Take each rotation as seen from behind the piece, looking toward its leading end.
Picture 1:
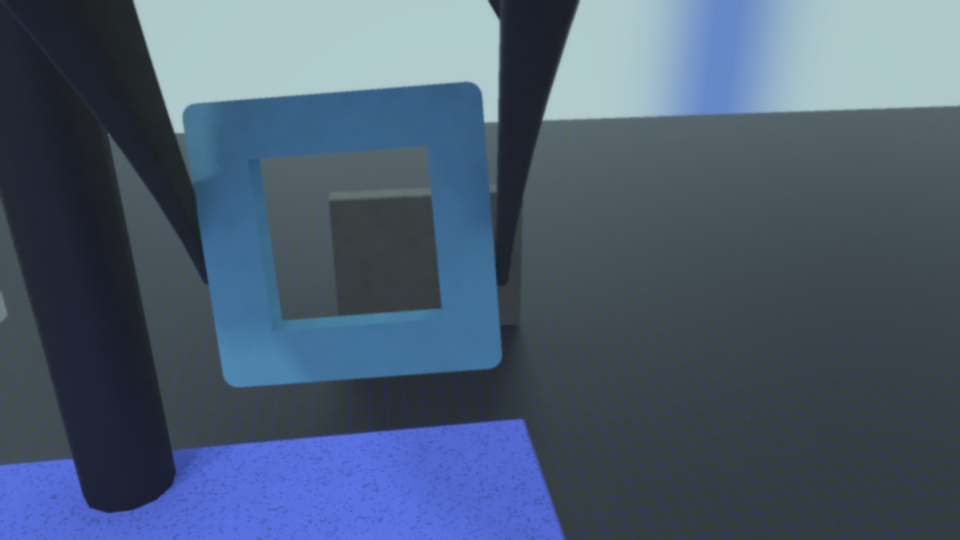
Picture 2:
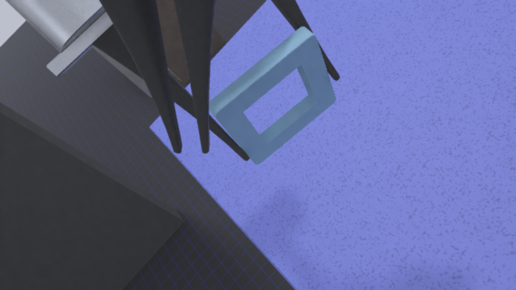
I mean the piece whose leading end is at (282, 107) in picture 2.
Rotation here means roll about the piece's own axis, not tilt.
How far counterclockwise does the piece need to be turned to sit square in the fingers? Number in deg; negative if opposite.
-4
